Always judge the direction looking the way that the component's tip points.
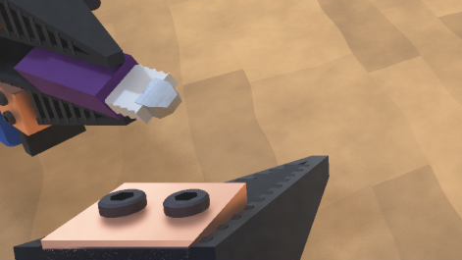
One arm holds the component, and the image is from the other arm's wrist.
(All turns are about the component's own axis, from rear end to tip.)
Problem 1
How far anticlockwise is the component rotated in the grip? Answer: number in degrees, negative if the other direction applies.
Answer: -24
